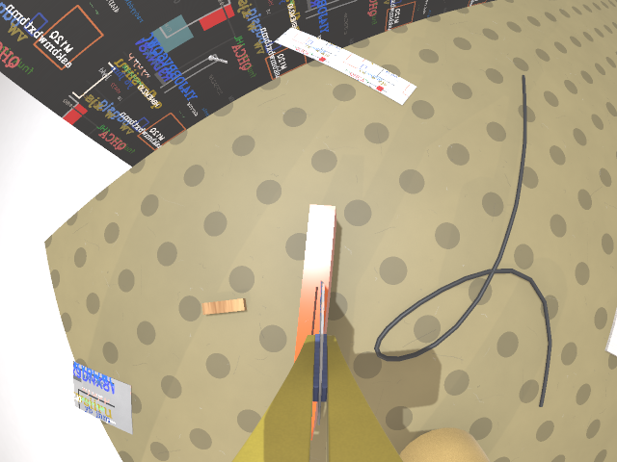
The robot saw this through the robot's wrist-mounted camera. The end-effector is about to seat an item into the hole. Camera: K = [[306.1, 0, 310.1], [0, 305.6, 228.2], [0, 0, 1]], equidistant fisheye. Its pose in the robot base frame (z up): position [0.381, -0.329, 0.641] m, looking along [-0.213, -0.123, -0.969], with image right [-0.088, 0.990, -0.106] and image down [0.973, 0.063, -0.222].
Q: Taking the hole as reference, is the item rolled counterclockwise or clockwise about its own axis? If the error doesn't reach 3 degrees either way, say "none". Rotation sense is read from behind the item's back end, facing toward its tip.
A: counterclockwise
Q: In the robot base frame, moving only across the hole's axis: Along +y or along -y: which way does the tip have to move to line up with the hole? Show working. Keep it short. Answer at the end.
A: Move right ≈ -4.8 mm, along [-0.09, 1.00, 0.00]
Move toward the bottom of the picture ≈ 3.9 mm, along [1.00, 0.09, 0.00]
y: -4.8 × 1.0 + 3.9 × 0.09 = -4.4 mm
So: -y
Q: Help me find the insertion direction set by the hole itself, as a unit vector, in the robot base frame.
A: [0.00, 0.00, -1.00]
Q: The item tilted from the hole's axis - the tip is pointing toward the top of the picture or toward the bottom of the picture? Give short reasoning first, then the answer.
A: Tip at (320, 323)
50 mm back along its center line: (320, 338)
If it were straight, that would be at (312, 332)
The difference has a component of 6.8 px toward the bottom of the picture
At about 2.08 px/mm, that's 6.8 / 2.08 = 3.3 mm
Its back end leans asin(3.3 / 50) = 4° that way, so its tip points toward the top of the picture
So: up
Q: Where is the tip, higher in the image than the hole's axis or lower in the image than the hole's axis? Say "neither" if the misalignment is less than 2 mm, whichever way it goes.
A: higher
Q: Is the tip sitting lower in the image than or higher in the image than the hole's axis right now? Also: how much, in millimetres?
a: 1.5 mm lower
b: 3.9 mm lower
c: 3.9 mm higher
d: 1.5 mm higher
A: c
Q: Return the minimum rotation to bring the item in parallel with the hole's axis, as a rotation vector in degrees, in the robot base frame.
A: [5, -3, 0]
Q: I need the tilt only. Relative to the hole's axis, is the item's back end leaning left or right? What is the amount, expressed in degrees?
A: right, 5 degrees
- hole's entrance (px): (312, 329)
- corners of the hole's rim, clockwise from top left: (315, 288), (318, 288), (309, 368), (307, 368)
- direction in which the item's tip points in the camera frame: [0.03, 0.16, 0.99]
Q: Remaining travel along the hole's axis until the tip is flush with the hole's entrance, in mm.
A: Unclear when looking along the axis: probably 0 to 5 mm. A look from the side would settle it.
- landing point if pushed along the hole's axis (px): (320, 323)
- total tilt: 6 degrees
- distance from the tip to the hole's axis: 6.2 mm
